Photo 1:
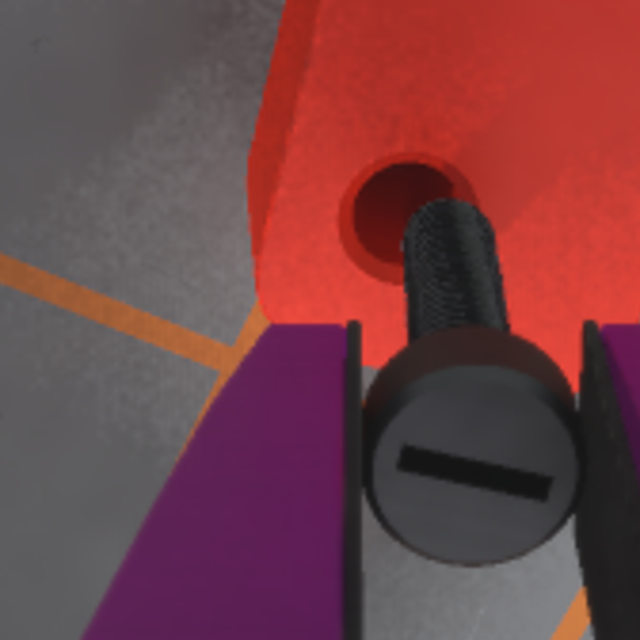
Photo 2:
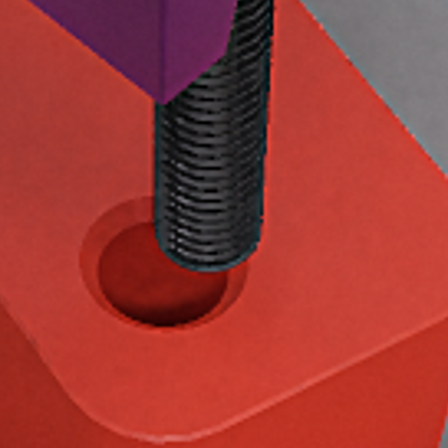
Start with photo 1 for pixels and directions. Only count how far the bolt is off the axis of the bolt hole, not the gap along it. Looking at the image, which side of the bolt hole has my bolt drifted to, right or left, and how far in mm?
Right, 3 mm
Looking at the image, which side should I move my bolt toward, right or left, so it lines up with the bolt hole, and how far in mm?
Left, 3 mm
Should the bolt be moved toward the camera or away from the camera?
toward the camera
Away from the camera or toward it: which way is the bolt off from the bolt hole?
away
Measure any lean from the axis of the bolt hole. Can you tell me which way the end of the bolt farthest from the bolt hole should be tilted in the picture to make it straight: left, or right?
Right
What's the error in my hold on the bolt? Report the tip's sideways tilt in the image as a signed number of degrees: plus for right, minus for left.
4°
